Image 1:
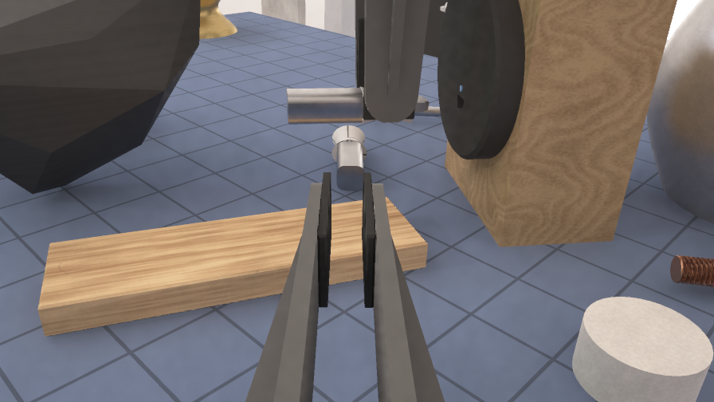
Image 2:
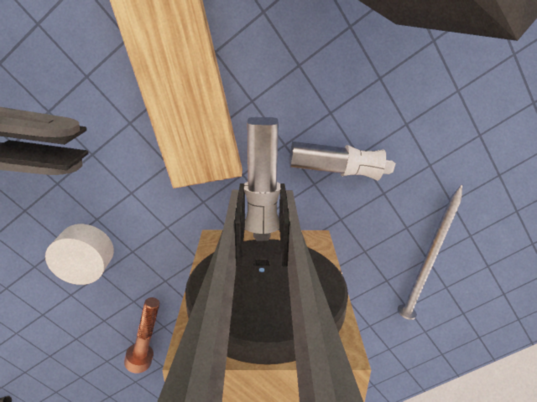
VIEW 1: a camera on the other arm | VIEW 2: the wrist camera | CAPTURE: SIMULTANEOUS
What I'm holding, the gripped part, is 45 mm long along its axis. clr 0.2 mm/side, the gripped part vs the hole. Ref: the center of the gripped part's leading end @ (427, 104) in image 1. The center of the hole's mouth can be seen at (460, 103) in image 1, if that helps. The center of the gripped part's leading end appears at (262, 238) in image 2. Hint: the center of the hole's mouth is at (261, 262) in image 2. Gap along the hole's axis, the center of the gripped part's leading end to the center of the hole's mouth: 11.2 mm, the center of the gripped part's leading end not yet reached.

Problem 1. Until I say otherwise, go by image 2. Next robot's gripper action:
It's lined up and straight, so slide it straight in.
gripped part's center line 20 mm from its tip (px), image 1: (366, 105)
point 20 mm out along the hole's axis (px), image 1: (400, 104)
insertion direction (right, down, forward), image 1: [0.99, -0.04, 0.15]
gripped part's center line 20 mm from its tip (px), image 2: (262, 191)
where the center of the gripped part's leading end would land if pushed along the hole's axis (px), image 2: (261, 262)
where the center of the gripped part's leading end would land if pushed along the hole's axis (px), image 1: (460, 103)
